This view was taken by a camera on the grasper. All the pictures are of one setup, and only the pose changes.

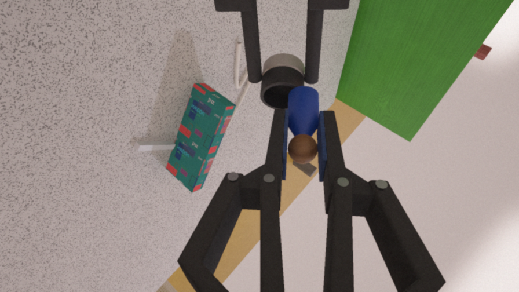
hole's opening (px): [281, 97]
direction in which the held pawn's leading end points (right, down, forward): [0.09, -0.87, 0.49]

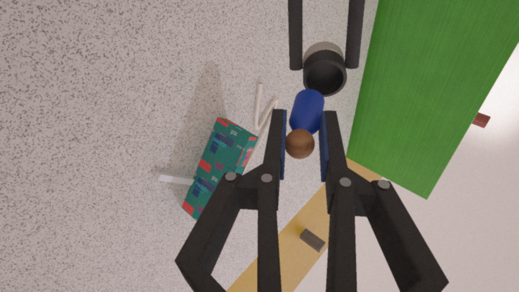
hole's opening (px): [324, 80]
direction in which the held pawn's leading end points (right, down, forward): [0.26, -0.72, 0.64]

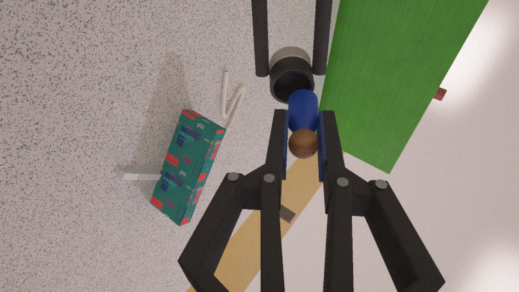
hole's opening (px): [292, 88]
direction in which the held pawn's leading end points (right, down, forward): [0.09, -0.72, 0.69]

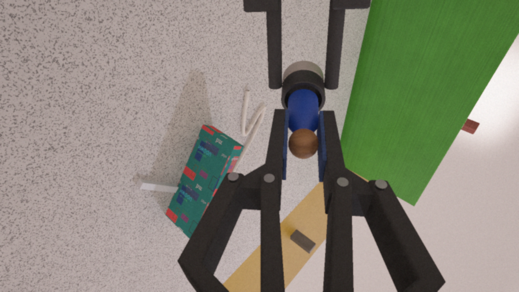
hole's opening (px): [303, 100]
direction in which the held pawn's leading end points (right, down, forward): [0.09, -0.72, 0.69]

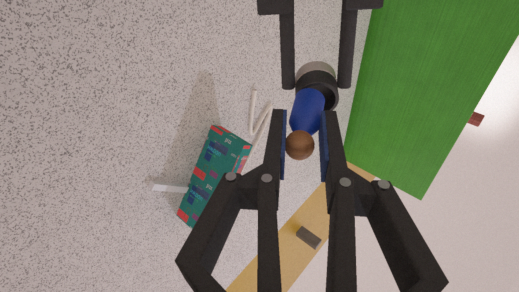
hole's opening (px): [316, 100]
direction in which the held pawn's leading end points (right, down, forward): [0.25, -0.76, 0.60]

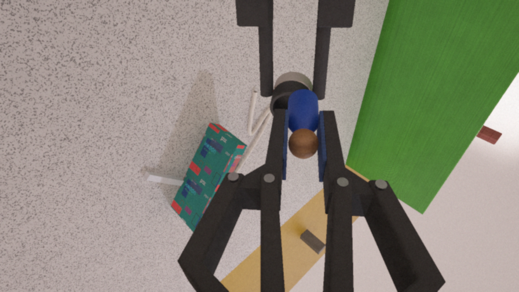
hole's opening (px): [289, 109]
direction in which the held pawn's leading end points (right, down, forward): [0.09, -0.72, 0.69]

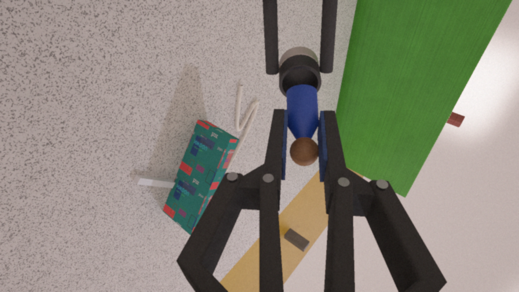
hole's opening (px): [300, 84]
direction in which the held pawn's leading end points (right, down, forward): [0.00, -0.95, 0.32]

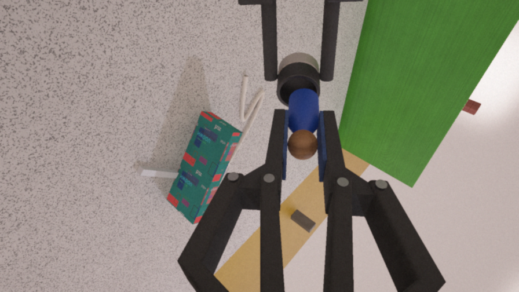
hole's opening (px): [298, 93]
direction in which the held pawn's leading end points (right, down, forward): [0.11, -0.75, 0.65]
